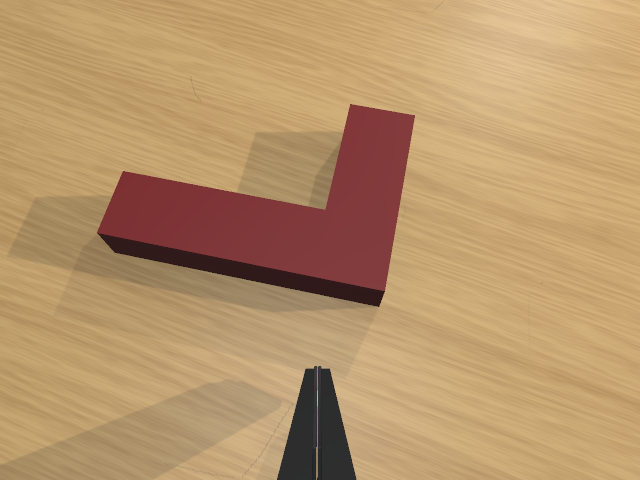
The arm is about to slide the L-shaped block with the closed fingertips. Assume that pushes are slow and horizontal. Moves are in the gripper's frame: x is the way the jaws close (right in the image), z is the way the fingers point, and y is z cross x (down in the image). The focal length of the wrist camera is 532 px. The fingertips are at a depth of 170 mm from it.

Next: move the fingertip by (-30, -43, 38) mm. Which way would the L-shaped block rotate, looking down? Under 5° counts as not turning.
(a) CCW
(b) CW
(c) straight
b

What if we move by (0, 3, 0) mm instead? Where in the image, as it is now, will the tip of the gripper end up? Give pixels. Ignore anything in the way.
(317, 389)
